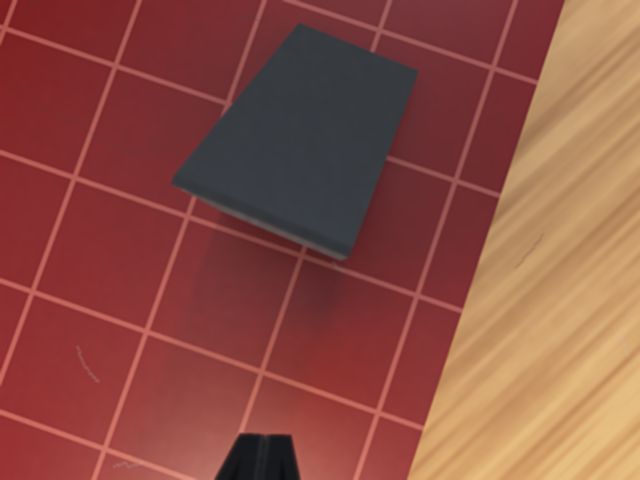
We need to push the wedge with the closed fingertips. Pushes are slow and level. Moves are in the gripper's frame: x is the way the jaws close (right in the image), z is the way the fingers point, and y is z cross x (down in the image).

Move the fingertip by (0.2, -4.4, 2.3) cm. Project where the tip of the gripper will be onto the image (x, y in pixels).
(286, 206)

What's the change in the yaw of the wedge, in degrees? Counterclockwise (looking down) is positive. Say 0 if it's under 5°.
0
